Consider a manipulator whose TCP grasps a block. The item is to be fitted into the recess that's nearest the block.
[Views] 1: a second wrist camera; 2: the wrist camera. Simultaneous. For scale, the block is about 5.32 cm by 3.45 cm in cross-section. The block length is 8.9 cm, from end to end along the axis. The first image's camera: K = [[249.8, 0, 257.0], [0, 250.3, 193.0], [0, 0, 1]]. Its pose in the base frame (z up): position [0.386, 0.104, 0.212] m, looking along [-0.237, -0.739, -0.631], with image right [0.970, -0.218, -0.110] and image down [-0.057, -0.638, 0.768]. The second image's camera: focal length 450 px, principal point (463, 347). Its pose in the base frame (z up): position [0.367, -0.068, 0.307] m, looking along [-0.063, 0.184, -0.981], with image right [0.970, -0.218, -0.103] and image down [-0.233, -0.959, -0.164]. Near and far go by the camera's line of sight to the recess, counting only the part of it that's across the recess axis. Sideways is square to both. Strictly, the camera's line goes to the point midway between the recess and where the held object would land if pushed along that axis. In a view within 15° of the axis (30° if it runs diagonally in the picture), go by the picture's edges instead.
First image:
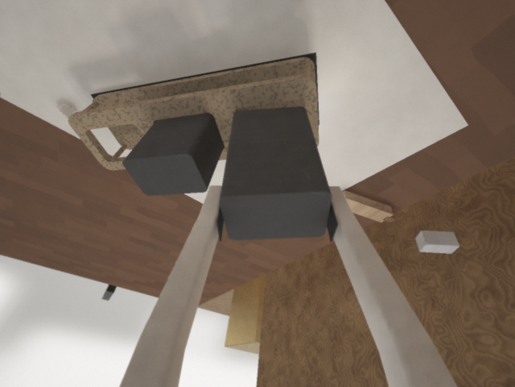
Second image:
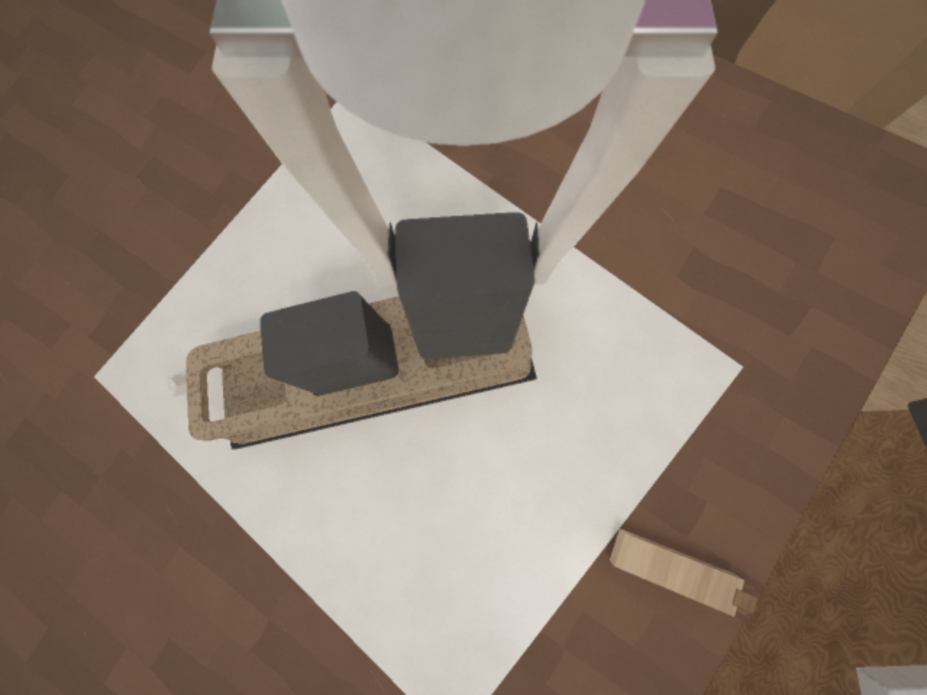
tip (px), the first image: (270, 130)
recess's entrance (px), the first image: (271, 125)
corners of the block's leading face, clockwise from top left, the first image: (232, 111), (306, 106), (304, 147), (238, 151)
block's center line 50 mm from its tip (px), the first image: (272, 170)
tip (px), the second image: (463, 327)
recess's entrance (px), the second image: (464, 331)
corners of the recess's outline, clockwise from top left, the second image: (415, 314), (502, 292), (517, 348), (426, 370)
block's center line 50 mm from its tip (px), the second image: (463, 293)
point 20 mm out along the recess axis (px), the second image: (460, 320)
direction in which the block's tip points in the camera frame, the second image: [0.00, 0.28, 0.96]
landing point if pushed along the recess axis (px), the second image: (464, 330)
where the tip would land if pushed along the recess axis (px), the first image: (271, 125)

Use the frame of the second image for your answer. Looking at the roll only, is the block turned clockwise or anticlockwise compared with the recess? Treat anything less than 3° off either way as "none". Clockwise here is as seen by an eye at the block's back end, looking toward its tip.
clockwise

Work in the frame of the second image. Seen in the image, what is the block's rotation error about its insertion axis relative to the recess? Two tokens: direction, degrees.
clockwise 8

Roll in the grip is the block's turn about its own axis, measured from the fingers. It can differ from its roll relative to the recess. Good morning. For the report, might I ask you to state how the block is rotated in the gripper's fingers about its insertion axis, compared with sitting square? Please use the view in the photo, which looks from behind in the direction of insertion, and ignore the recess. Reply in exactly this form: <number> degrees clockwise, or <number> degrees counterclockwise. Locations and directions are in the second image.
4 degrees counterclockwise

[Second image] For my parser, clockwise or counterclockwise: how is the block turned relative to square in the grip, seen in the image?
counterclockwise

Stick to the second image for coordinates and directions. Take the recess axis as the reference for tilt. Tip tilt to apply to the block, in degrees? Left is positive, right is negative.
-7°

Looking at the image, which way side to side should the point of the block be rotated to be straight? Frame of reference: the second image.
Right

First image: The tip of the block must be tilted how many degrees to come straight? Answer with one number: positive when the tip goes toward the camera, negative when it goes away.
+3°
